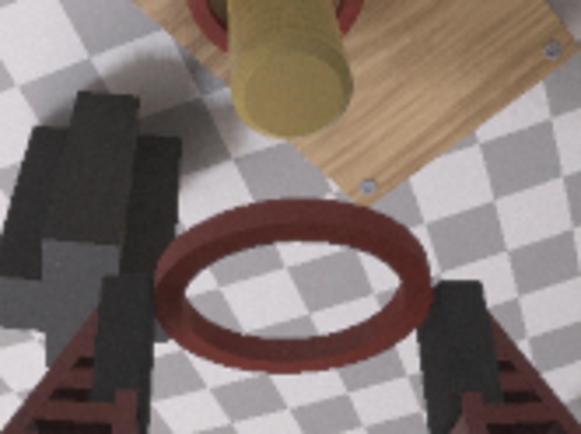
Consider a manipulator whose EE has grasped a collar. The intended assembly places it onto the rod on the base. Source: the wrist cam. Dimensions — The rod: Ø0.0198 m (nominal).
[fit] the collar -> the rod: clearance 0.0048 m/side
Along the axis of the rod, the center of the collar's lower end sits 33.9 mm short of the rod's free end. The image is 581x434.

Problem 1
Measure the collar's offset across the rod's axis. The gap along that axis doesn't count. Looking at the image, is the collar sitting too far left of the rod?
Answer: Yes
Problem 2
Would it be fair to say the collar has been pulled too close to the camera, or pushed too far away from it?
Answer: pushed
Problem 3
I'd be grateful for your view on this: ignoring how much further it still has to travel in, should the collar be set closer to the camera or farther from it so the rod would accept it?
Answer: closer
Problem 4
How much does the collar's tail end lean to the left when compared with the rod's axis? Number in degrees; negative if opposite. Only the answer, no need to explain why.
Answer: 2
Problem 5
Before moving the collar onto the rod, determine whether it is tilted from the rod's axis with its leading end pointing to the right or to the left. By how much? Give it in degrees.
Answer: right, 2 deg
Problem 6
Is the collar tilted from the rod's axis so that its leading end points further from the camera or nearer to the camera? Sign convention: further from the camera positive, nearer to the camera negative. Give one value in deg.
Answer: -12
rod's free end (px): (293, 96)
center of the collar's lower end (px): (292, 283)
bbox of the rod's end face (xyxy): [244, 53, 342, 137]
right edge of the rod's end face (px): (342, 90)
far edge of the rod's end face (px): (298, 137)
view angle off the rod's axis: 32 deg
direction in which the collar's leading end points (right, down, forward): [0.04, -0.72, 0.69]
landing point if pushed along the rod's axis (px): (278, 140)
